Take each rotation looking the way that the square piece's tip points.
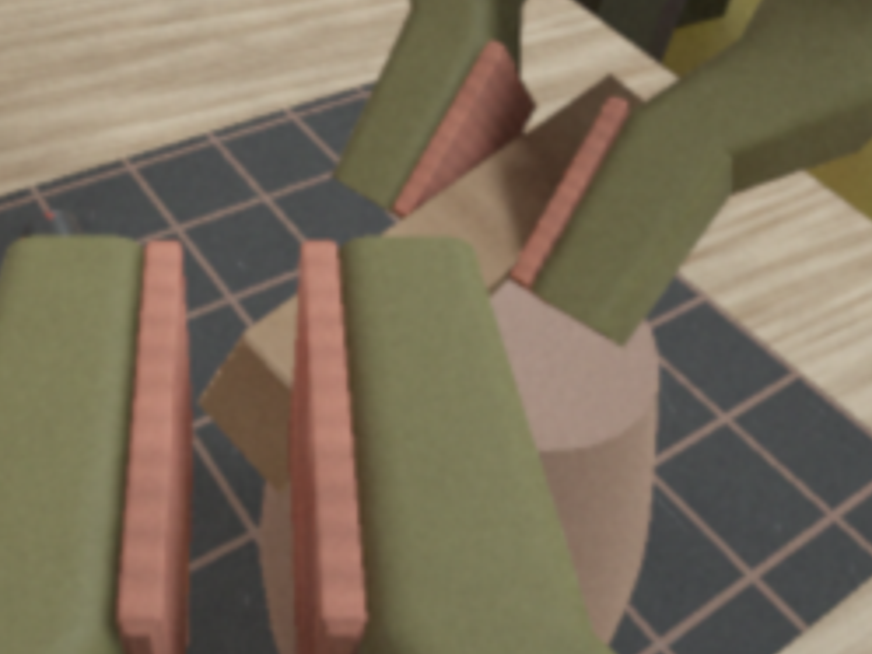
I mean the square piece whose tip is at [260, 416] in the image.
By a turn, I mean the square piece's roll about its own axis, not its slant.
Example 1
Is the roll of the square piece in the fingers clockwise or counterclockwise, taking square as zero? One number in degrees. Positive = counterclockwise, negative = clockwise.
16
